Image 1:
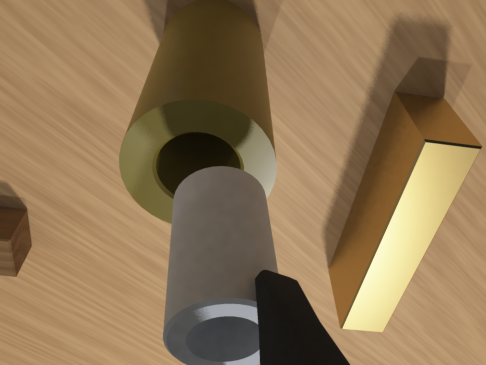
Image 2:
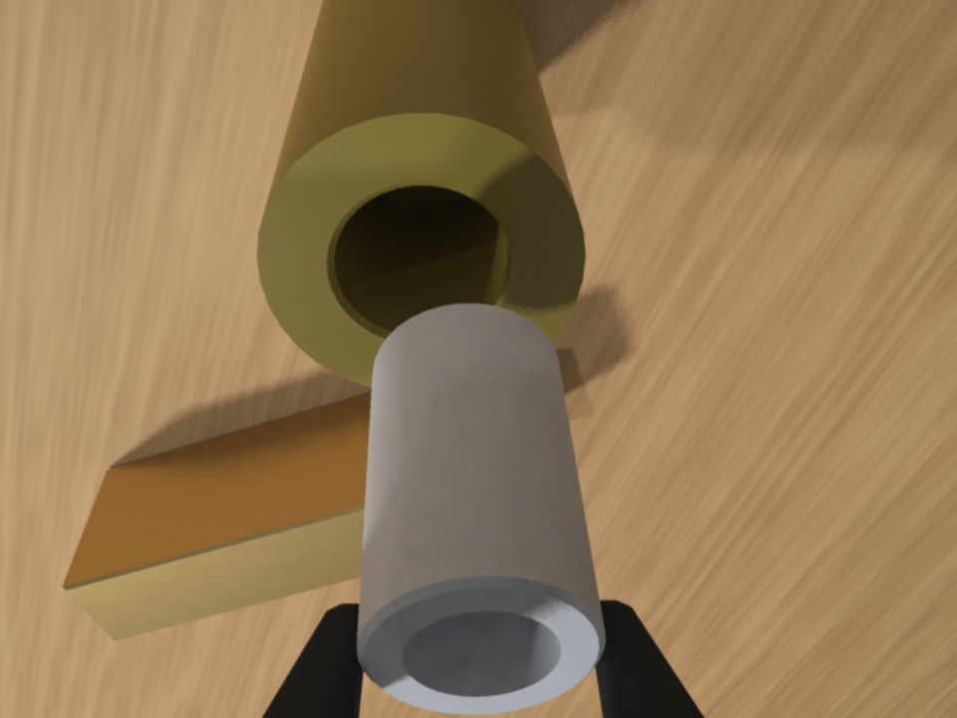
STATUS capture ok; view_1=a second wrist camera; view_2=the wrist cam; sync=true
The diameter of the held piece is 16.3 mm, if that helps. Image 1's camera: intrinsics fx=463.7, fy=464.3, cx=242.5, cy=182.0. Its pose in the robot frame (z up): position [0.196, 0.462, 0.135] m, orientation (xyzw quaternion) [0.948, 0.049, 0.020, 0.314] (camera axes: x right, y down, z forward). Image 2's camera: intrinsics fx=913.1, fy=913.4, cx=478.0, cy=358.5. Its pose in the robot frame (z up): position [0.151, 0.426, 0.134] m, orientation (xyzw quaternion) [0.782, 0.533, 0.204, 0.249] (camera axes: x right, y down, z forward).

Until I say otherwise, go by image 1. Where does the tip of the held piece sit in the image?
(220, 203)
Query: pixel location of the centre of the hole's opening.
(198, 170)
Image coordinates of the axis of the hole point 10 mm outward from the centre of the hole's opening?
(194, 202)
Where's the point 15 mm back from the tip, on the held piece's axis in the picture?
(222, 269)
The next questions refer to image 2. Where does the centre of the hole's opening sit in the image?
(423, 269)
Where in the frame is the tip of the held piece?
(466, 377)
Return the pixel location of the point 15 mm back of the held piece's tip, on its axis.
(474, 512)
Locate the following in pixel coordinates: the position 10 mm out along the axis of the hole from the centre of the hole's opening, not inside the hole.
(423, 330)
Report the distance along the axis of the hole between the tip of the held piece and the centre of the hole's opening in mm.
12 mm
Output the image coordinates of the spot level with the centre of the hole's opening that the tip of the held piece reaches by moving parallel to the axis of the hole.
(461, 298)
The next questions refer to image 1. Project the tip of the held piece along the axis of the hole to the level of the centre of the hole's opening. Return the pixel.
(222, 163)
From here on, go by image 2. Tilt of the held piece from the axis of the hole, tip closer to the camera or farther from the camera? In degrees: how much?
4° closer
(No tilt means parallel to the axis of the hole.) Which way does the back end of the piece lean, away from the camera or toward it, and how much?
Away from the camera, 4 degrees.
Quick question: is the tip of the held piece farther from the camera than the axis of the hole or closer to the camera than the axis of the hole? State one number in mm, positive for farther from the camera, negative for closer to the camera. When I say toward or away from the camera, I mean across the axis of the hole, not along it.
4
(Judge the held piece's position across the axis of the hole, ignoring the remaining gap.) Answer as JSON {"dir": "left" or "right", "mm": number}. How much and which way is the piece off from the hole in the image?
{"dir": "right", "mm": 4}
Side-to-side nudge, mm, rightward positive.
-4 mm
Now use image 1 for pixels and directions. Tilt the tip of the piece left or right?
Right
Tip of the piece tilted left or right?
Left
